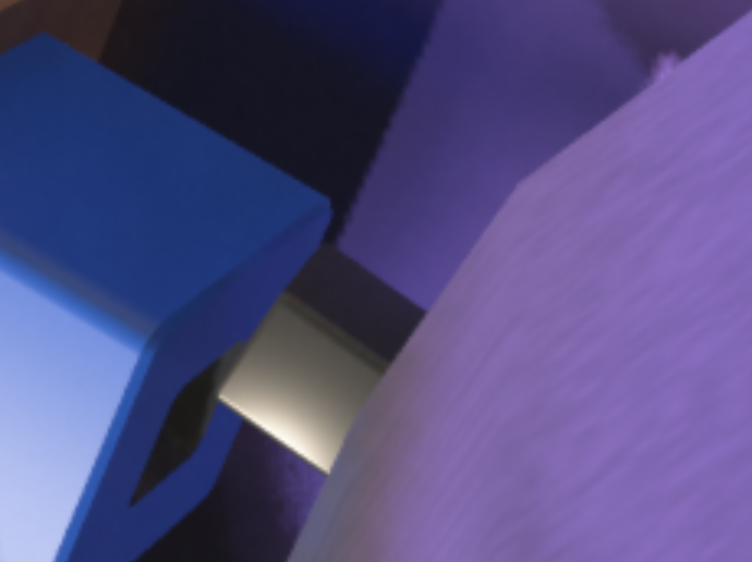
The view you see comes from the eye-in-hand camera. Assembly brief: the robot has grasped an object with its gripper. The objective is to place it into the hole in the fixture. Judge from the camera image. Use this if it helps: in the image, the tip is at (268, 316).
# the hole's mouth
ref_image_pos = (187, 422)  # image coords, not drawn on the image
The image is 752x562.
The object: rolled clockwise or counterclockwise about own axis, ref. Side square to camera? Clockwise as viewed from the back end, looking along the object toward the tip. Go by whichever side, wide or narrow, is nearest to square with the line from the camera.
counterclockwise
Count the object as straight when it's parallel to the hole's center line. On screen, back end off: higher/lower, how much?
Lower, 4°
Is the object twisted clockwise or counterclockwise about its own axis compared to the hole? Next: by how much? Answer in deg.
clockwise, 2°
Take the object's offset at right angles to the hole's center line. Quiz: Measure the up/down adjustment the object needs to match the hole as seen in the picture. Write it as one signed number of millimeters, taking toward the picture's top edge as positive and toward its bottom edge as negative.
-5.4 mm
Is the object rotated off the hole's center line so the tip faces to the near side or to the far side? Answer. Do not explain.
near side
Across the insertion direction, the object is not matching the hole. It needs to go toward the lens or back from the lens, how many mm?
Back from the lens, 6.8 mm.
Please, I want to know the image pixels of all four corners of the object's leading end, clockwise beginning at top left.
(327, 235), (255, 339), (206, 400), (281, 292)
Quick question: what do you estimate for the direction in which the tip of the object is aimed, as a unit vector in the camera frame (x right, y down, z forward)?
[-0.82, -0.58, -0.01]
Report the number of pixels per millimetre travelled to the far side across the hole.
5.5
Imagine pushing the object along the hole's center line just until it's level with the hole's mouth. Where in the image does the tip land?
(223, 289)
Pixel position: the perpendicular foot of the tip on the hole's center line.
(229, 448)
